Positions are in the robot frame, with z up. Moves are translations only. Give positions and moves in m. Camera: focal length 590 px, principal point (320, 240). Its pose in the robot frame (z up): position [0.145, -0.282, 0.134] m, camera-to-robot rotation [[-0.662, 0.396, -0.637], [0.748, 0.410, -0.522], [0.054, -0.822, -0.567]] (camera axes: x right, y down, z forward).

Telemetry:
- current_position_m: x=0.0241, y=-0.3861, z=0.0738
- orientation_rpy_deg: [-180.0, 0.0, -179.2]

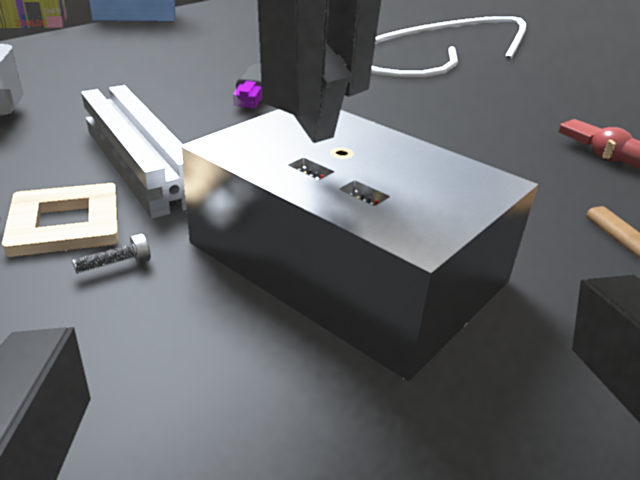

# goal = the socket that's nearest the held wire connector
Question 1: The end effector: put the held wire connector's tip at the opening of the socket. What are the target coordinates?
x=0.0253, y=-0.3852, z=0.0606
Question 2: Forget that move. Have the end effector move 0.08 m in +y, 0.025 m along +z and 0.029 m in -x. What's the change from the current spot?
x=-0.0290, y=0.0800, z=0.0250
